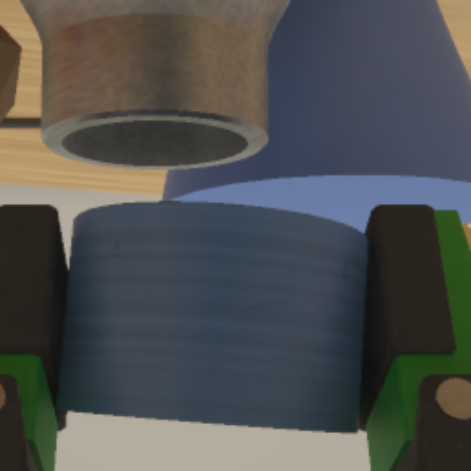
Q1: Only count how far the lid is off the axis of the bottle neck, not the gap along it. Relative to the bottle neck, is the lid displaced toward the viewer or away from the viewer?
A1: Toward the viewer
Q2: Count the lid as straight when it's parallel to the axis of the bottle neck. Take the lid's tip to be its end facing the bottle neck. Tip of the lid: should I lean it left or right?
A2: Left.
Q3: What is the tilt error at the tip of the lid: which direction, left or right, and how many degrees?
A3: Right, 4°
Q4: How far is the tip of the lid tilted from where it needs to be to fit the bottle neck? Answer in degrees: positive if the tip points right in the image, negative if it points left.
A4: +4°
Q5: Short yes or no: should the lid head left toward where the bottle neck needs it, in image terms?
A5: Yes
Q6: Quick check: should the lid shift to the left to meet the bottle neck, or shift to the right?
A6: It should shift to the left.
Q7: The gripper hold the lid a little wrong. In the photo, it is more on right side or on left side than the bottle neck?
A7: Right side
